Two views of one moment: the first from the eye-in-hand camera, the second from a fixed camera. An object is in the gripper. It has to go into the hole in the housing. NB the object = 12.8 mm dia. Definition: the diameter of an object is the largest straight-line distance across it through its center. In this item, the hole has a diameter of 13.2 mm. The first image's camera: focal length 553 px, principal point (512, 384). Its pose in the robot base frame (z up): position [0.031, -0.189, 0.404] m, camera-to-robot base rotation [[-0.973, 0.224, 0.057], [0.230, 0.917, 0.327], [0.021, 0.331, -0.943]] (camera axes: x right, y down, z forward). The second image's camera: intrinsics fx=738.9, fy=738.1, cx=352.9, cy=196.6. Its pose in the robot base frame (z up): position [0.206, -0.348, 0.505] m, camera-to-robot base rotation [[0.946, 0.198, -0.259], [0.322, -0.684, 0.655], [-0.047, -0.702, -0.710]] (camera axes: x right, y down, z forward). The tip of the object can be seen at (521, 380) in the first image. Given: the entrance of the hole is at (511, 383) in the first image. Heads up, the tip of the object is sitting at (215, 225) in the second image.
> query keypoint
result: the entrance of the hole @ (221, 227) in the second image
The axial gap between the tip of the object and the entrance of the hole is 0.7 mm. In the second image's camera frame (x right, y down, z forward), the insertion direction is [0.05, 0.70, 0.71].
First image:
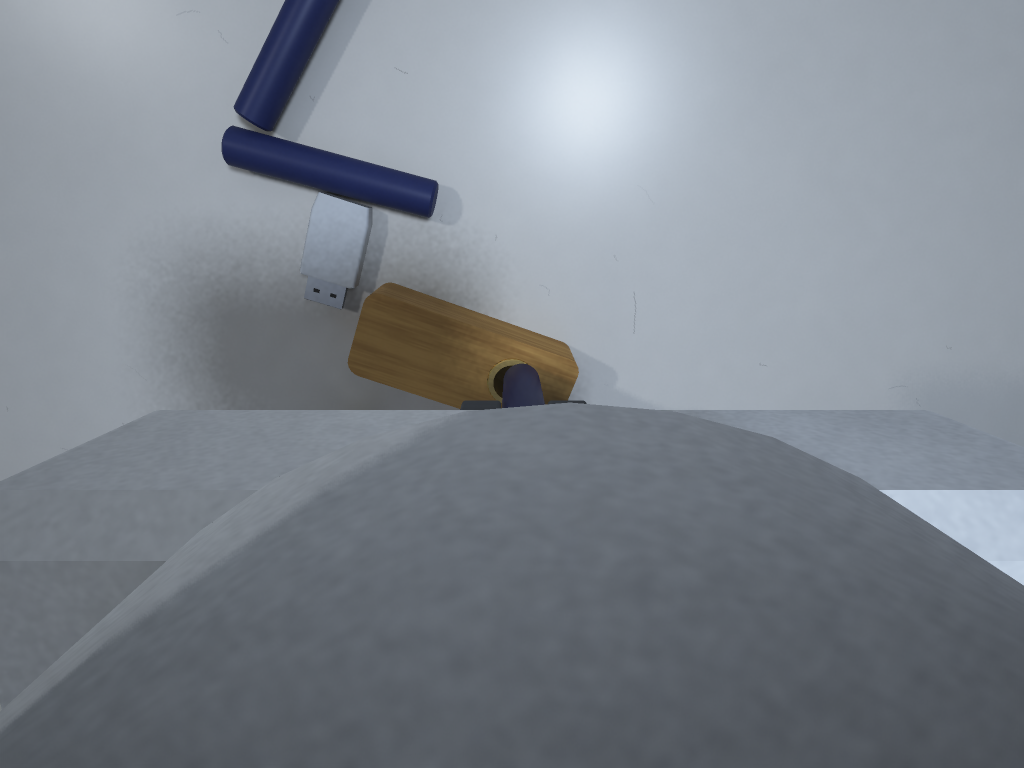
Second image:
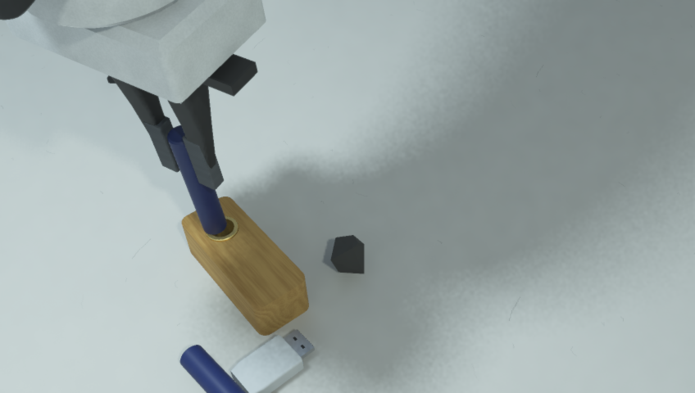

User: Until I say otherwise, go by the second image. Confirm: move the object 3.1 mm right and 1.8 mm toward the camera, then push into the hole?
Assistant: No. Swing the object's back end 3 deg right and 5 deg away from the camera, pivoting on its tip. Then make that move, and guide it straight in.
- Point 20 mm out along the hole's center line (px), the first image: (513, 403)
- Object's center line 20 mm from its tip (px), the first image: (522, 395)
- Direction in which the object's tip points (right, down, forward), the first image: [0.00, -0.24, 0.97]
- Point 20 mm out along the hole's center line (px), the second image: (215, 201)
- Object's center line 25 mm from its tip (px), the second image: (204, 196)
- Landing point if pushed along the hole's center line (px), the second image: (215, 226)
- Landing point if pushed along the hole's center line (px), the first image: (521, 380)
